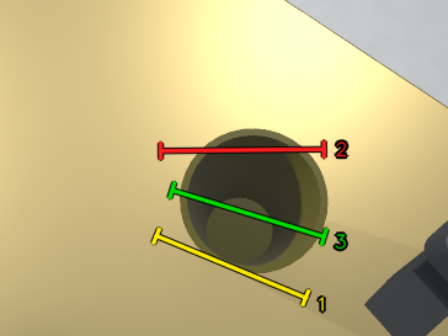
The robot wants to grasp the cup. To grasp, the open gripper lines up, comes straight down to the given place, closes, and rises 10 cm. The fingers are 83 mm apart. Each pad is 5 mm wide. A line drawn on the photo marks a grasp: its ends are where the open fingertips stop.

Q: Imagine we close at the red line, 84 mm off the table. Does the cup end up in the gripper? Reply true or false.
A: false
